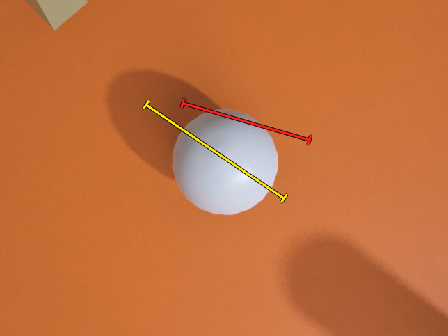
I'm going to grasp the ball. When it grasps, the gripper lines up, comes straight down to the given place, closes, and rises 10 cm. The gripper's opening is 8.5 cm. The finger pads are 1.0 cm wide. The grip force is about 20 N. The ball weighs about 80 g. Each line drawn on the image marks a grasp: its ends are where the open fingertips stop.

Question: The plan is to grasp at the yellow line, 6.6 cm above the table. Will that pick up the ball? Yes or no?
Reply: No
